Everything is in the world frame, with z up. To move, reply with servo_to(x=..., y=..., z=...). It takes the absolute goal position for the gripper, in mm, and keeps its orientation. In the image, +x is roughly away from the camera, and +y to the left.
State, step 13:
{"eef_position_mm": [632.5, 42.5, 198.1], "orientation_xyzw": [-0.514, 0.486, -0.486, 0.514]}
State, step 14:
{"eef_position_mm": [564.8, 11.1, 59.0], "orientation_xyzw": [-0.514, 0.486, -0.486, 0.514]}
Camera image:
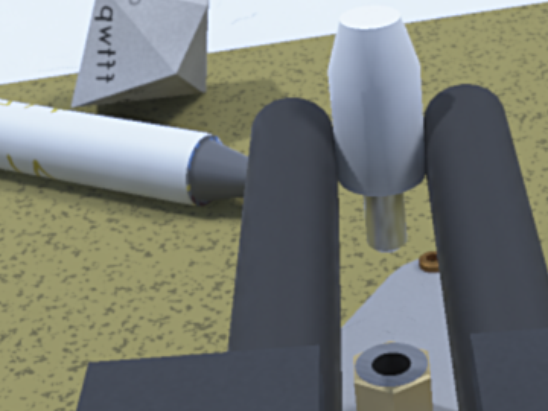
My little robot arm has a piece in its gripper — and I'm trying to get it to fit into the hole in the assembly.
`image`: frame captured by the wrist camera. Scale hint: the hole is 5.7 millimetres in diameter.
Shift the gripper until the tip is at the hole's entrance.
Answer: servo_to(x=564.6, y=11.8, z=39.3)
